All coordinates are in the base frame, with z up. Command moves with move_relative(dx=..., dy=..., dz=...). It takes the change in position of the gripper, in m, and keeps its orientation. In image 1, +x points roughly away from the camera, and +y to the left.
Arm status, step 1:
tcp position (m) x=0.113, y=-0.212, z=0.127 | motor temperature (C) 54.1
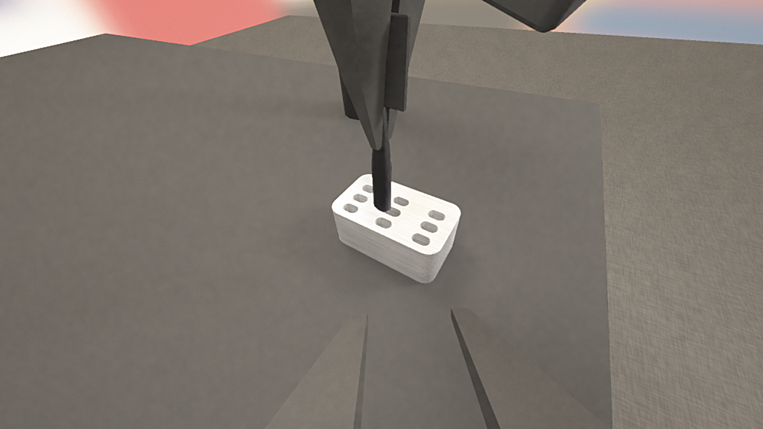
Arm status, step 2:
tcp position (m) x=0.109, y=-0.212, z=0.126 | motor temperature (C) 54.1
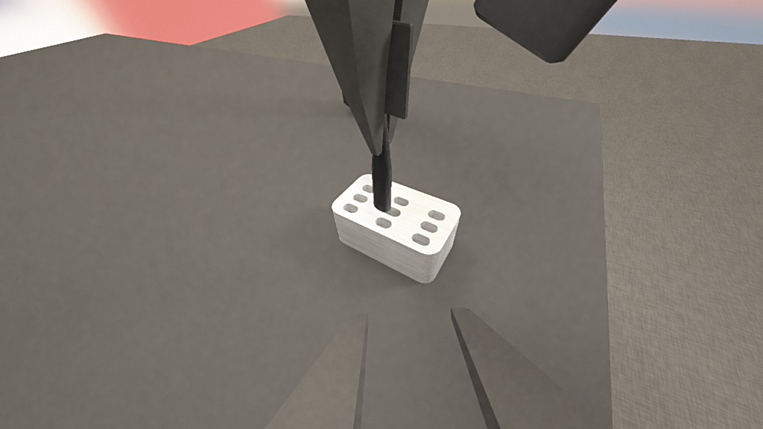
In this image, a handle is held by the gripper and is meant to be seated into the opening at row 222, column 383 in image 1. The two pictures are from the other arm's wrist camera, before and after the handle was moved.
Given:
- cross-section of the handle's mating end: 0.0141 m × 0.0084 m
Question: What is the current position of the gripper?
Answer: x=0.109, y=-0.212, z=0.126
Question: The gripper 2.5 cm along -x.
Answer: move_relative(dx=-0.025, dy=0.000, dz=0.000)
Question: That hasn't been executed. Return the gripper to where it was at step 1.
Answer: move_relative(dx=0.004, dy=0.000, dz=0.001)
